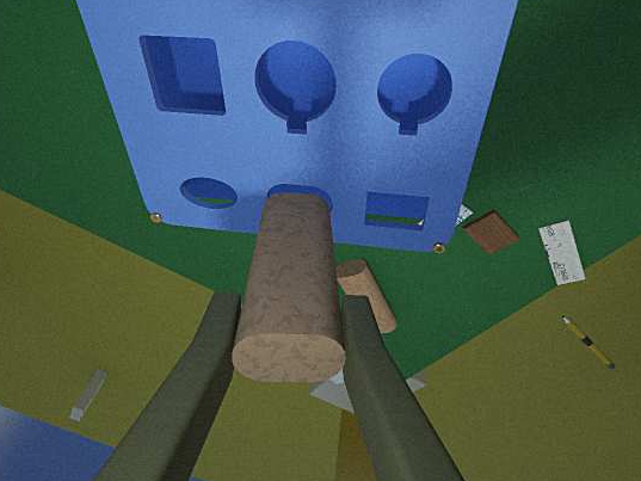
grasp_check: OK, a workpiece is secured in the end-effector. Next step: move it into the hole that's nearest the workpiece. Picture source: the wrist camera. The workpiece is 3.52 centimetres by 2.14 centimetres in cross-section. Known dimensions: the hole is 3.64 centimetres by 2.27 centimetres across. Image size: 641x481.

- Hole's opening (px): [299, 202]
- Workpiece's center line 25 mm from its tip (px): [295, 237]
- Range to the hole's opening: 20.8 cm
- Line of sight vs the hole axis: 39°
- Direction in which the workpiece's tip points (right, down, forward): [-0.03, -0.46, 0.89]
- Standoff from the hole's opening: 8 mm
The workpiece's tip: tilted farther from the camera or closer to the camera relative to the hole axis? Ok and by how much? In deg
12° farther
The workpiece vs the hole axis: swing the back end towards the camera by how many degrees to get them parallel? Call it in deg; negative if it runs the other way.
-12
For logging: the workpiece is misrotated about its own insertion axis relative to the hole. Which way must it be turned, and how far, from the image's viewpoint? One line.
counterclockwise 3 degrees
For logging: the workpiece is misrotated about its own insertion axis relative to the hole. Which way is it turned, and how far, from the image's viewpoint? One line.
clockwise 3 degrees
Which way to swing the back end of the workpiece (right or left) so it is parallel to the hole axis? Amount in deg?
7° left
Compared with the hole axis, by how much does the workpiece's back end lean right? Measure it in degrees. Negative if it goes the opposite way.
7
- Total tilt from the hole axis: 14°
